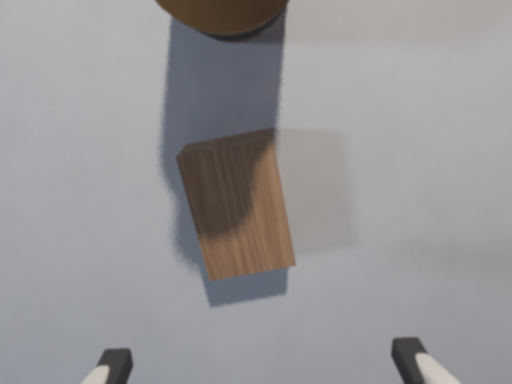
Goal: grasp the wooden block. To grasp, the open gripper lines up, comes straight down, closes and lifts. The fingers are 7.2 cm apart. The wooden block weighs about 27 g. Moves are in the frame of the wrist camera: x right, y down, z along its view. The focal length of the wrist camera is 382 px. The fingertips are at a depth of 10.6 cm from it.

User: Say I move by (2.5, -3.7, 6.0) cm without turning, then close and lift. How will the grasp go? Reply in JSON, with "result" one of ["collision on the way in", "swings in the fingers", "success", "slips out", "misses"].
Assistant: {"result": "collision on the way in"}

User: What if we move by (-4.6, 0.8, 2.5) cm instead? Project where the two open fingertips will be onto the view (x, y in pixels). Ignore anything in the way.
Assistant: (21, 347) and (230, 339)
